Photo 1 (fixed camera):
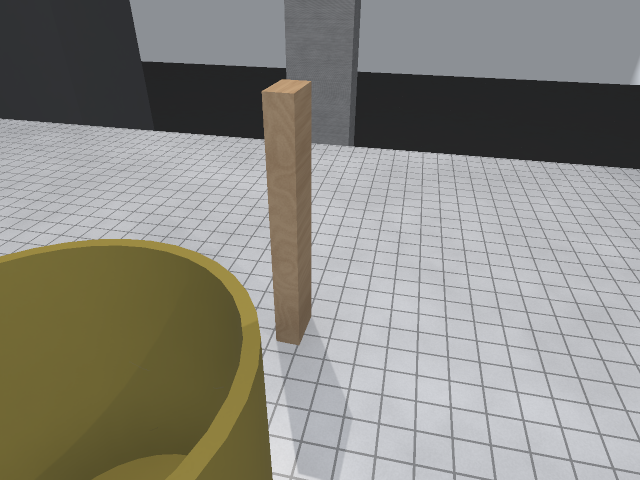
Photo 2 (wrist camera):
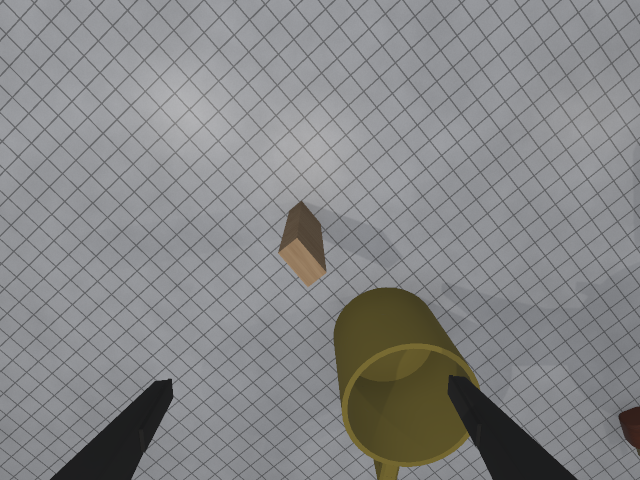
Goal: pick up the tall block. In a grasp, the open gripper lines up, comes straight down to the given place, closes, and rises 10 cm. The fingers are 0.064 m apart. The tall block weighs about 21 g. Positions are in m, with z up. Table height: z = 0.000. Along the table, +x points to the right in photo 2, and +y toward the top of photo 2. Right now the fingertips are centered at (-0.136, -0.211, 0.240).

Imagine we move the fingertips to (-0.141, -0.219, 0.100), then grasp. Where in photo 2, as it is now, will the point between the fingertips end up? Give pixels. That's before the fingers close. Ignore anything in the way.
(301, 255)

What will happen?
It's held firmly, and lifts cleanly.

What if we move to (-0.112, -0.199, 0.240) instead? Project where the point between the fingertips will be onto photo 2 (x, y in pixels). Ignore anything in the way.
(414, 337)

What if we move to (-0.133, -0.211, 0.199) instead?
(318, 314)

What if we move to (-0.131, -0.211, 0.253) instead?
(335, 424)

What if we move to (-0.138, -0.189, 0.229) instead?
(300, 282)
